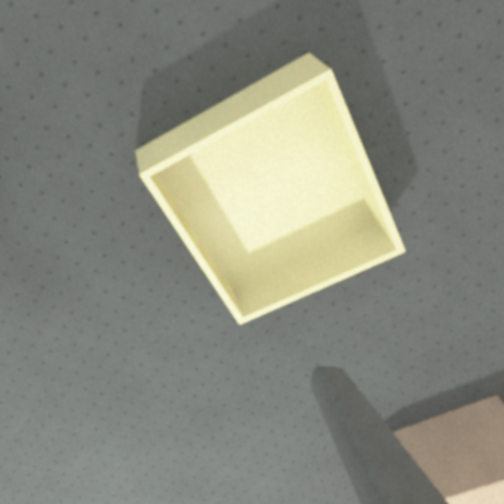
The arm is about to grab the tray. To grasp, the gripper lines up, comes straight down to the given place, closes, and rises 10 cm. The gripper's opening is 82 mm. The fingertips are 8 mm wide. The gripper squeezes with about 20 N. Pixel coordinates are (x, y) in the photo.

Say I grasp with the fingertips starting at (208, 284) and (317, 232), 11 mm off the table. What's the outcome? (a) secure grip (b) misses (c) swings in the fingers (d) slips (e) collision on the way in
a
